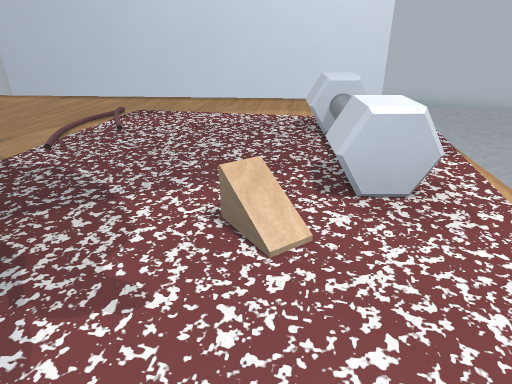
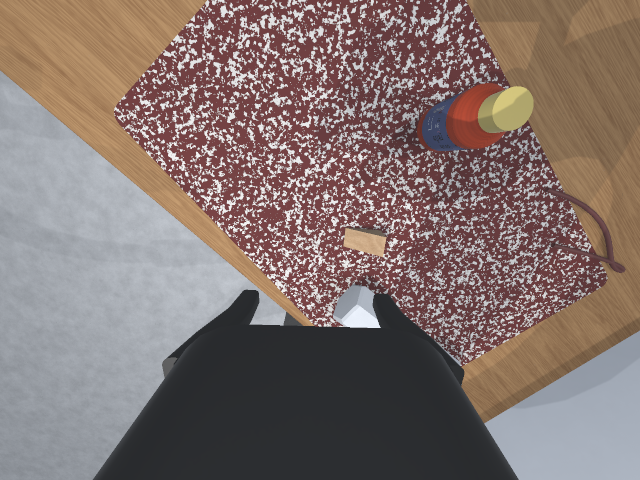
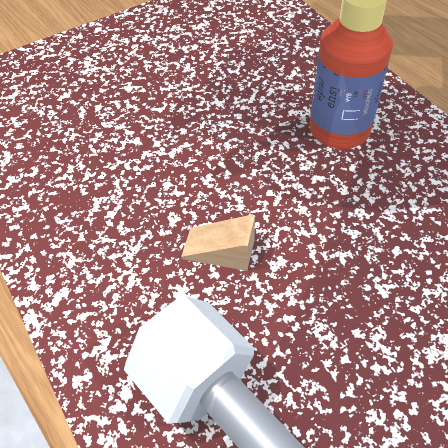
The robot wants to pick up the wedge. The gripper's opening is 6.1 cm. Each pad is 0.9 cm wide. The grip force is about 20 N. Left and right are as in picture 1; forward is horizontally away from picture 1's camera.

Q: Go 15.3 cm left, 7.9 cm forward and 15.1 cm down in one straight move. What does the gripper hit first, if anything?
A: The bottle
